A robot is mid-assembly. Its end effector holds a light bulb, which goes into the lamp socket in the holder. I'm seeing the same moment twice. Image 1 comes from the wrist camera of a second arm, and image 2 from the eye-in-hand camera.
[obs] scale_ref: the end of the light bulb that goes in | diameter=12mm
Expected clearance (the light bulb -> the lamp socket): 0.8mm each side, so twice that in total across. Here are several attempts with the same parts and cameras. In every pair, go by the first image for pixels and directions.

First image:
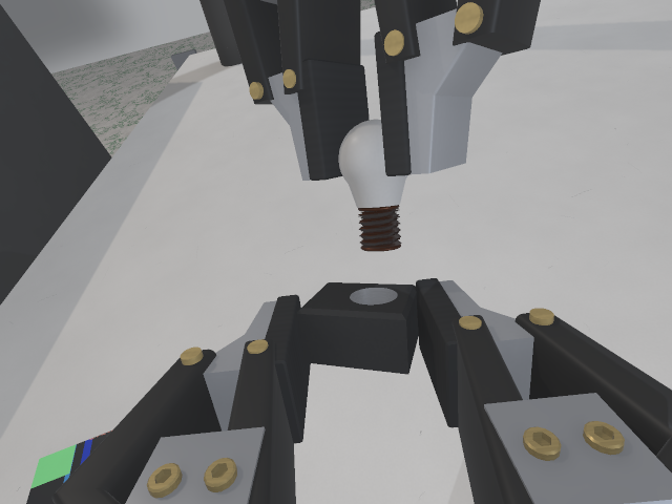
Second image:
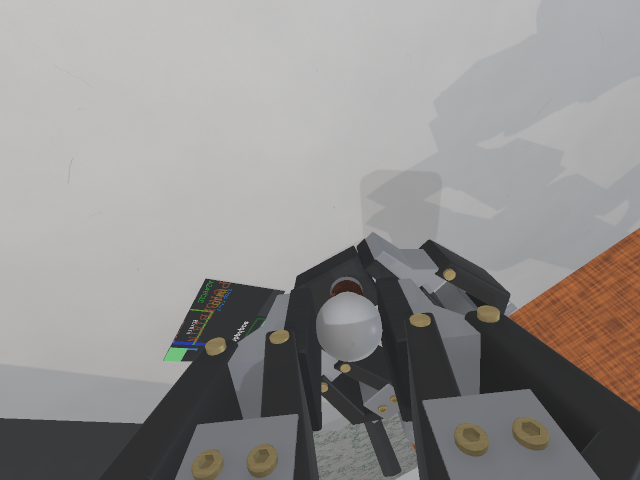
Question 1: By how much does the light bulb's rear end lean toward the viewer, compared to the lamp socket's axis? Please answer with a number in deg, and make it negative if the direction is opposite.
-3

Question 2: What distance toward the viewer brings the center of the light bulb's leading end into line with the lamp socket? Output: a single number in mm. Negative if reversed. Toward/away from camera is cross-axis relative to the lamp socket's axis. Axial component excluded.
+4.1

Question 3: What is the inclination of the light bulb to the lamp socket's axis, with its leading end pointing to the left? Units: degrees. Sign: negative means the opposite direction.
0

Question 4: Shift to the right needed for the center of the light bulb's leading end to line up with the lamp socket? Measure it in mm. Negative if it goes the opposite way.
-2.9
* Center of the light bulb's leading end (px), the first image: (380, 247)
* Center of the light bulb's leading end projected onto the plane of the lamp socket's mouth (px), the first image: (383, 290)

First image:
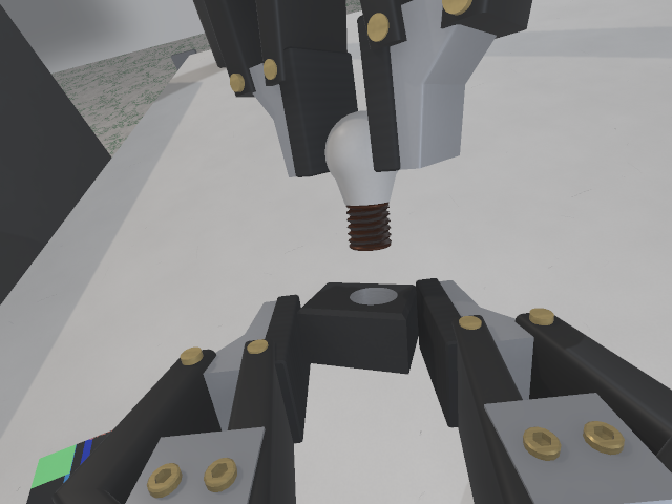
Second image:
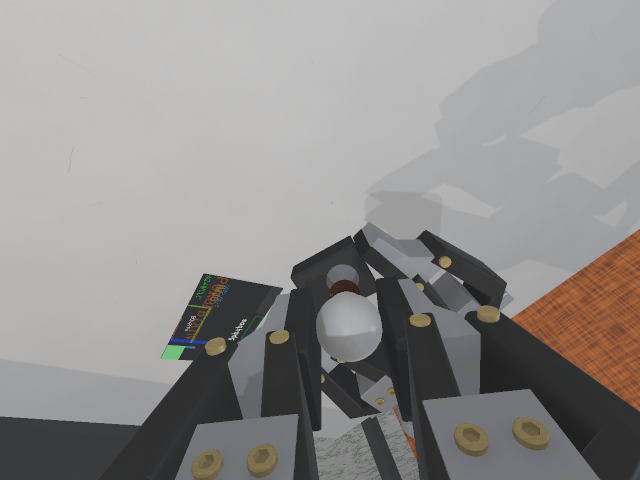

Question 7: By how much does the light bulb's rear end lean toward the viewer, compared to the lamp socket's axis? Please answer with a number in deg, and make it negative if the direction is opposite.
0

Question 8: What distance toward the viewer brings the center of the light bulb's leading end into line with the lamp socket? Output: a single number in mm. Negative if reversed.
0.0

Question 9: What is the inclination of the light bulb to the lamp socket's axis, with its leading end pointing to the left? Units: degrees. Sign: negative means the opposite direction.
0

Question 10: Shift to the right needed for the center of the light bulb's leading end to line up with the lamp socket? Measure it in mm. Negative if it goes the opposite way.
0.0
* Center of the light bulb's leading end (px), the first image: (370, 246)
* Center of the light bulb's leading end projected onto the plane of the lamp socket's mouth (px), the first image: (373, 295)
